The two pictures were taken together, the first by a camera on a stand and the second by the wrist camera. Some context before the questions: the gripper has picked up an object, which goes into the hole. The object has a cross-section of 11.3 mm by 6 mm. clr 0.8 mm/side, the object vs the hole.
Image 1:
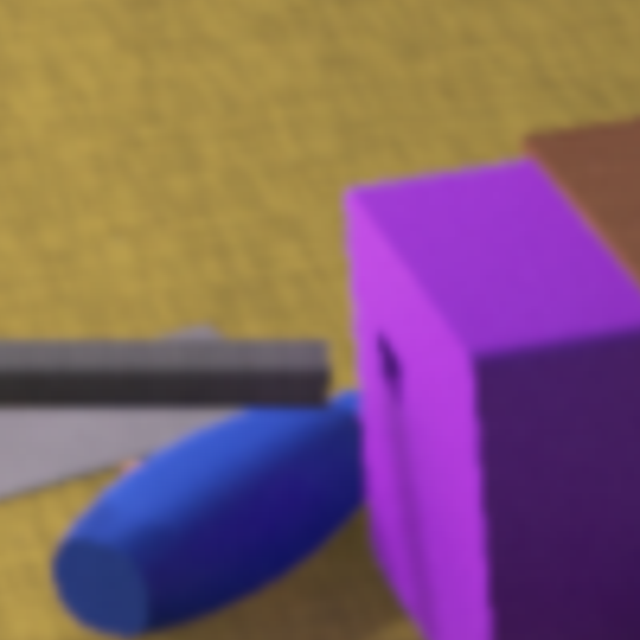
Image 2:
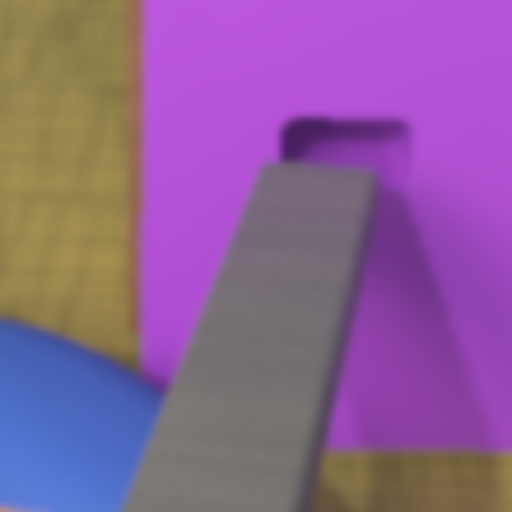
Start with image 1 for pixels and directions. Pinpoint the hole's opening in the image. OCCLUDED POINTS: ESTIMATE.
(391, 369)
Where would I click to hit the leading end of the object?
(329, 373)
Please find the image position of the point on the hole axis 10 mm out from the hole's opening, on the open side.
(318, 381)
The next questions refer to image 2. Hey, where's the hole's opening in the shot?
(345, 152)
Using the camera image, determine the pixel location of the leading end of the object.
(317, 194)
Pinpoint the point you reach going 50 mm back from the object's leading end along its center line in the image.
(230, 474)
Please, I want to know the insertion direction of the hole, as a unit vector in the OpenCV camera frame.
[0.00, -0.47, 0.88]
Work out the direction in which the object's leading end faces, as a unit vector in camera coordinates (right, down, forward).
[0.19, -0.37, 0.91]
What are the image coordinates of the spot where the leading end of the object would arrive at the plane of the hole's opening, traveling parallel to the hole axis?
(312, 156)
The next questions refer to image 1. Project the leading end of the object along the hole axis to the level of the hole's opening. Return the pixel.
(385, 364)
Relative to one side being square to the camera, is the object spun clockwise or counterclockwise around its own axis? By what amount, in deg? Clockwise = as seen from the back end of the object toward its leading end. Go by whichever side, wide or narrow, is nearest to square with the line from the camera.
Hard to tell from this view: somewhere between 36° clockwise and 0°. A closer look or another angle would help.
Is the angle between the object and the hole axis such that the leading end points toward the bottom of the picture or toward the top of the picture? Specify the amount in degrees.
down, 10°
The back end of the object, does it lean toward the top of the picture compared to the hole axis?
yes
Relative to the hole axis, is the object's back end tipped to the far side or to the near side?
far side
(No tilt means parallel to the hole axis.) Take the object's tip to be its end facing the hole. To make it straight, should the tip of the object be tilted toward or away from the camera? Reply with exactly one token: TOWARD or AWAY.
AWAY
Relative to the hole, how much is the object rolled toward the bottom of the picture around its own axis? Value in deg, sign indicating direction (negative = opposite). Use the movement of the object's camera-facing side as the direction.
-1
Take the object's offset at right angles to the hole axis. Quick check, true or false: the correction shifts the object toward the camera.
True
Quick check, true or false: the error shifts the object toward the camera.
False
